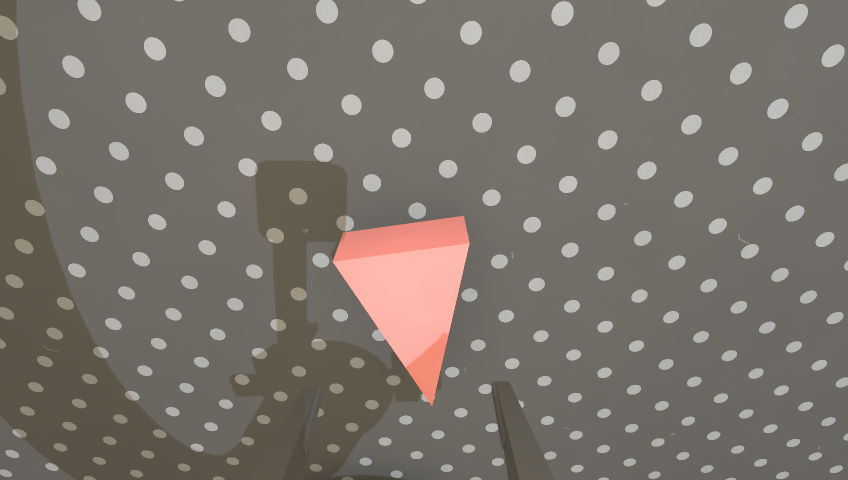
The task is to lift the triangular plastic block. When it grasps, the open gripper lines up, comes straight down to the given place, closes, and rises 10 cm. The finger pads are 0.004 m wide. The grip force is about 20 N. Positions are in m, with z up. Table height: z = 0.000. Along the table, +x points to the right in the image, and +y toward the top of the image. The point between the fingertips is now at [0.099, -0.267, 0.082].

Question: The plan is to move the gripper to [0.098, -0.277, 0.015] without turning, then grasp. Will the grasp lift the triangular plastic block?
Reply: Yes

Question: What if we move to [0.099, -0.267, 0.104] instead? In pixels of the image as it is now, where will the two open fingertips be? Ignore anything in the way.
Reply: [305, 448] and [501, 443]

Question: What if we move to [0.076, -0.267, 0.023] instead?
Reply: [299, 289] and [423, 285]

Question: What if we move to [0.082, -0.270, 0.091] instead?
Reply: [263, 417] and [440, 412]

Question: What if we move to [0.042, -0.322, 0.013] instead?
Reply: [253, 363] and [358, 359]

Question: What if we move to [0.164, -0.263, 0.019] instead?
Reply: [489, 276] and [613, 272]

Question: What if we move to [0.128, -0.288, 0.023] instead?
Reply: [412, 324] and [531, 320]

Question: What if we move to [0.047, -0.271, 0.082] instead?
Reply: [171, 398] and [337, 393]

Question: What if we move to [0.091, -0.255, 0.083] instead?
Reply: [293, 364] and [469, 359]
